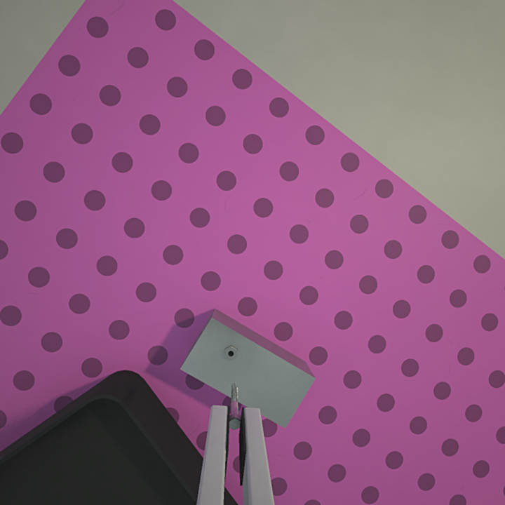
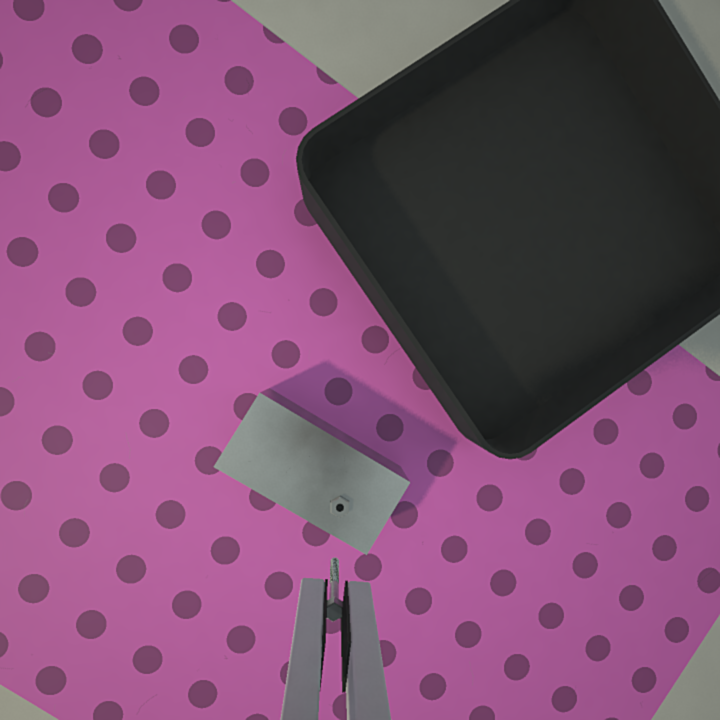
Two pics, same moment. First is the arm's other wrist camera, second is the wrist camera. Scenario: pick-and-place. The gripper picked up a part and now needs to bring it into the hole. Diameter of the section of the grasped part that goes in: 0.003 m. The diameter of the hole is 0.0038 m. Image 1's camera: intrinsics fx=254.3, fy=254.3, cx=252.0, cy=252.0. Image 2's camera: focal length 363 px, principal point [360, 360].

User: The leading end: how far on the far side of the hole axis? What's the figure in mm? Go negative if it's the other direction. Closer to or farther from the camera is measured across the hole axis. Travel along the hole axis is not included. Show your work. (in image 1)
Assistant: Image 1: leading end at [234, 385], hole at [230, 353]
Image 2: leading end at [334, 561], hole at [339, 507]
Let g be the gap along the axis, d the offset away from image 1's camera, and s the offset to the right in image 1
s ≈ 2.3 mm
In image 1 it looks 14.5 mm out along the axis: 0.39 g + 0.92 d - 0.02 s = 14.5
In image 2 it looks 16.9 mm out along the axis: 0.39 g - 0.92 d - 0.05 s = 16.9
Solving: g = 40.5 mm, d = -1.3 mm
Answer: -1.3
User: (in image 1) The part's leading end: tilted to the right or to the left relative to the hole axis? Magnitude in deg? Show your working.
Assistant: Leading end at [234, 385]
20 mm back along its center line: [234, 413]
If it were straight, that would be at [234, 412]
The difference has a component of 0.5 px to the right
At about 2.46 px/mm, that's 0.5 / 2.46 = 0.2 mm
Its tail end leans asin(0.2 / 20) = 1° that way, so its leading end points to the left
Answer: left, 1°
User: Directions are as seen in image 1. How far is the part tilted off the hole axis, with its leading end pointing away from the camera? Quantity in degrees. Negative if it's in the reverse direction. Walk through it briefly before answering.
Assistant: Leading end at [234, 385]
20 mm back along its center line: [234, 413]
If it were straight, that would be at [234, 412]
The difference has a component of 1.2 px further from the camera
At about 2.41 px/mm, that's 1.2 / 2.41 = 0.5 mm
Its tail end leans asin(0.5 / 20) = 1° that way, so its leading end points nearer to the camera
Answer: -1
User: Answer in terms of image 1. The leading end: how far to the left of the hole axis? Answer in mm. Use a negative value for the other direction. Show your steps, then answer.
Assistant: Leading end at [234, 385], hole at [230, 353]
Gap along the axis ≈ 40.3 mm
Pushed straight in, it lands at [234, 351]
Its miss has a component of 3.6 px to the right
Scale that way ≈ 1.56 px/mm
Offset = 3.6 / 1.56 = 2.3 mm
Answer: -2.3
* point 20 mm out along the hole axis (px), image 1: [230, 368]
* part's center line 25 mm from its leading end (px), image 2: [333, 610]
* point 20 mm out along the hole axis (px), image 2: [340, 528]
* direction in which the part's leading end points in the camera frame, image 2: [-0.06, 0.02, 1.00]
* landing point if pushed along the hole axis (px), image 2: [334, 511]
